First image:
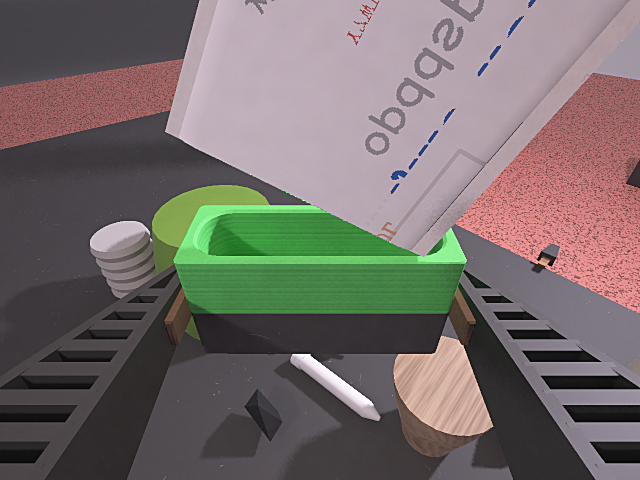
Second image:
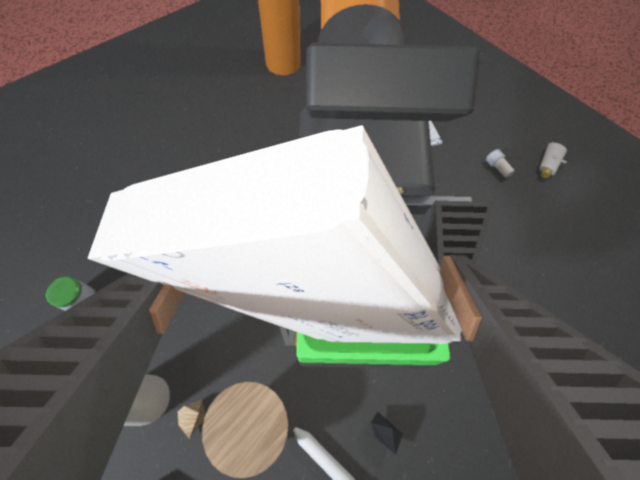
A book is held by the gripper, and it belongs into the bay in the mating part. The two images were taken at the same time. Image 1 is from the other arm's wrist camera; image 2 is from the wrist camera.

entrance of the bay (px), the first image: x=320, y=230
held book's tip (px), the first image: x=307, y=182
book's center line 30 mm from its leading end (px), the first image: x=380, y=52
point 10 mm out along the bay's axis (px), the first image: x=319, y=197
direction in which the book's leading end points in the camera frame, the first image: [-0.46, 0.70, 0.54]
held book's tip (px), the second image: x=384, y=320
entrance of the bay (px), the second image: x=372, y=330
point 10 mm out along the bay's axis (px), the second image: x=375, y=326
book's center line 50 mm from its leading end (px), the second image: x=335, y=288
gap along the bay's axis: 15 mm
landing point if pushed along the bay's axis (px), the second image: x=378, y=328
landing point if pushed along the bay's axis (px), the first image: x=308, y=233
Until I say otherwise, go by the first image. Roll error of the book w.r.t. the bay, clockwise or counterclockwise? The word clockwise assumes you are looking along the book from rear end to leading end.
clockwise
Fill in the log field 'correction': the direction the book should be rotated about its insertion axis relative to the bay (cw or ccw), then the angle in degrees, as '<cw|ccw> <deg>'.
ccw 4
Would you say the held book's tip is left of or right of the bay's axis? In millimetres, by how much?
left, 3 mm
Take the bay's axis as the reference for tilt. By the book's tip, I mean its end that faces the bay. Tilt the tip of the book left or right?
Right
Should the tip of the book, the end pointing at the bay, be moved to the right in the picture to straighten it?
Yes
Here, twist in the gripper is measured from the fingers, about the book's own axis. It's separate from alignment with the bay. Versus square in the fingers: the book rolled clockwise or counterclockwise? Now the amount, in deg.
clockwise, 4°
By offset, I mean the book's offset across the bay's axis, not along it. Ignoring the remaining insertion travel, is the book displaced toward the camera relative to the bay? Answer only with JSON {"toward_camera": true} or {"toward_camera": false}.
{"toward_camera": true}
